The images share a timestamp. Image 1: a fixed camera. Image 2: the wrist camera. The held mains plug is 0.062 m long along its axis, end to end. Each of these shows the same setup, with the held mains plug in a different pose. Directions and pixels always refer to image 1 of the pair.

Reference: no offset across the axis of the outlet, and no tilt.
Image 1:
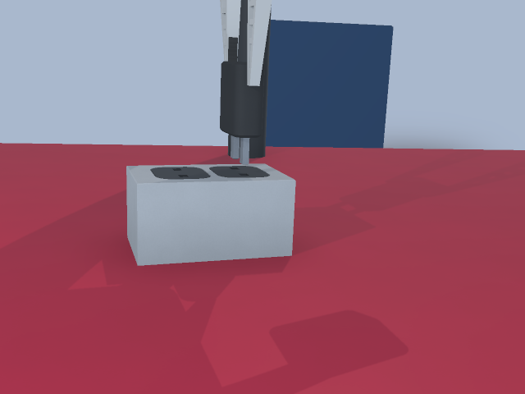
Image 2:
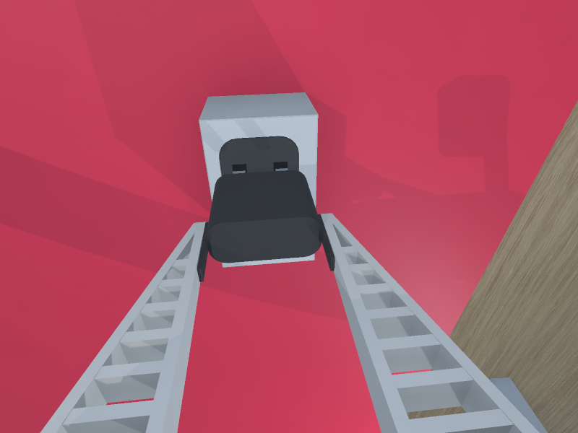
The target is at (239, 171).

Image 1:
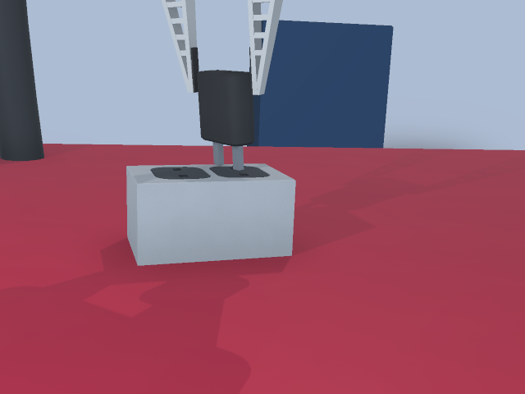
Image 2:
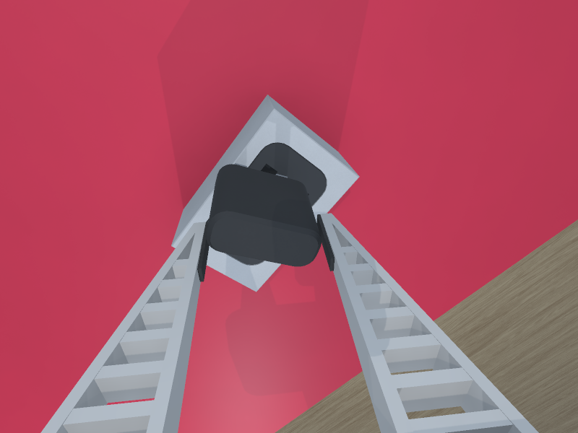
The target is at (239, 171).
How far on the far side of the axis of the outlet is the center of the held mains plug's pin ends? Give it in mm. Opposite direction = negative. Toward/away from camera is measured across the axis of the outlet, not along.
12.9
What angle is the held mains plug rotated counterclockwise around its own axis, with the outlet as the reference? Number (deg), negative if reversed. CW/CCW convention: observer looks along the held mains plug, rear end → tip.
21
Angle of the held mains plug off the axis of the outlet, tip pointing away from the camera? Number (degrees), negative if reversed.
4
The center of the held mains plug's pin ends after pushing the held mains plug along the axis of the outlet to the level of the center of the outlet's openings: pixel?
(228, 167)
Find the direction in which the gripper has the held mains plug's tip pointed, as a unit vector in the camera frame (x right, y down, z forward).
[0.04, 0.96, 0.29]
